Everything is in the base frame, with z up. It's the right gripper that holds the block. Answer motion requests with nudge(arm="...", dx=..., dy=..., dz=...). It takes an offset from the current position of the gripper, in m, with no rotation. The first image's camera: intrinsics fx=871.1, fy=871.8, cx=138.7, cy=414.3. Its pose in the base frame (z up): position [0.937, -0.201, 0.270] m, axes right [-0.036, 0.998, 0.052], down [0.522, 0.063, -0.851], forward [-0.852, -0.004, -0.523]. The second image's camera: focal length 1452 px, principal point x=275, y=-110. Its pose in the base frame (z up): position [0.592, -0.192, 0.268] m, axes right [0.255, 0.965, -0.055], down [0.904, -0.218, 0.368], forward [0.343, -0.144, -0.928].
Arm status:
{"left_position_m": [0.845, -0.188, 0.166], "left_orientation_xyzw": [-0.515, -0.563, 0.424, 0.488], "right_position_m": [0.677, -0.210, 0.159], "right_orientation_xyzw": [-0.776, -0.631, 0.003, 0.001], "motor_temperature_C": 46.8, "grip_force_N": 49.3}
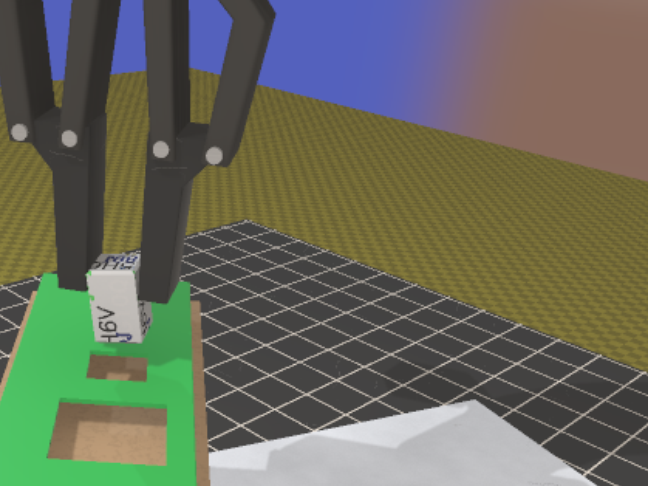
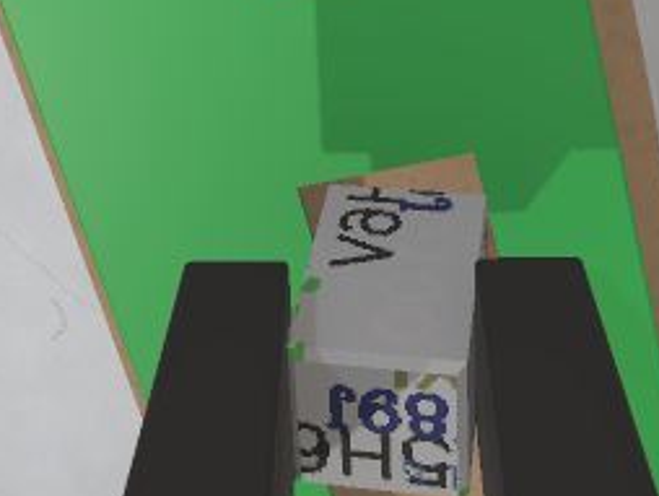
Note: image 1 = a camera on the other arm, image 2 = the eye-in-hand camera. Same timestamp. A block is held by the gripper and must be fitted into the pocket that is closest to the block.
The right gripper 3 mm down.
nudge(arm="right", dx=0.000, dy=0.000, dz=-0.003)
